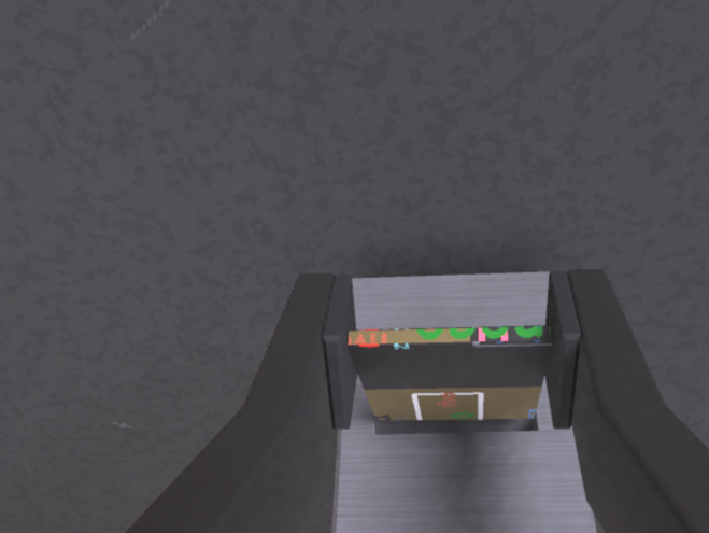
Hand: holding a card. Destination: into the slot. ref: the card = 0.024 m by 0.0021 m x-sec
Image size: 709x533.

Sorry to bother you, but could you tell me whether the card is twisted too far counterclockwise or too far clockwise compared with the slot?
Clockwise
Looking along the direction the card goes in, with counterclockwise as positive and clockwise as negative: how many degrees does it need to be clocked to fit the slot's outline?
2°
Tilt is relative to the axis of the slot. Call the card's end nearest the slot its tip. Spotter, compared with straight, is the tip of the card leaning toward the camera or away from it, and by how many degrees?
Away from the camera, 19°
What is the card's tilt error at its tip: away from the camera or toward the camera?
The tip is off by 19° away from the camera.
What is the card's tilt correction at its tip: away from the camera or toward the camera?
The tip needs 19° toward the camera.
